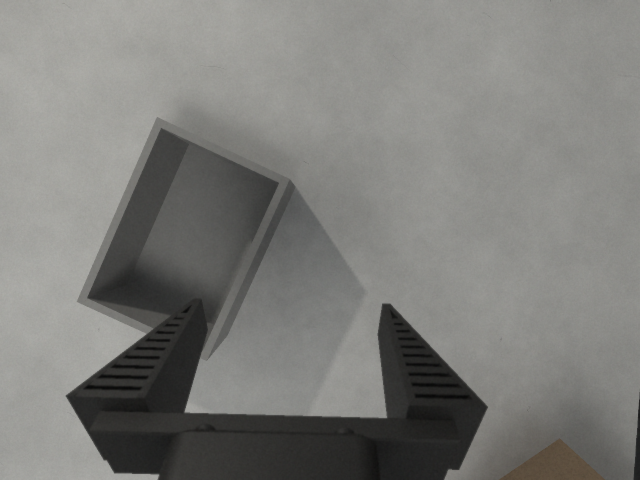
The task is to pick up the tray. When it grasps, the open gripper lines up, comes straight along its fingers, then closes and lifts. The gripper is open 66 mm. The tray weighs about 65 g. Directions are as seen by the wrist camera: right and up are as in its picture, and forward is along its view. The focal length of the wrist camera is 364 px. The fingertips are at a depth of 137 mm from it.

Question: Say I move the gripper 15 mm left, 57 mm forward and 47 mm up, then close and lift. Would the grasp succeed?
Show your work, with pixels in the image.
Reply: Open fingertips: [209, 205] and [333, 208]
Their height above the table: 28 mm
Way in: clear.
The fingers overlap it by 19 mm from their tips.
Width at the pads: 16 mm
Once gripped, the pads press on it head-on.
Weight: about 65 g
Center of mass: [199, 238]
The pads can hold that.
Answer: Yes
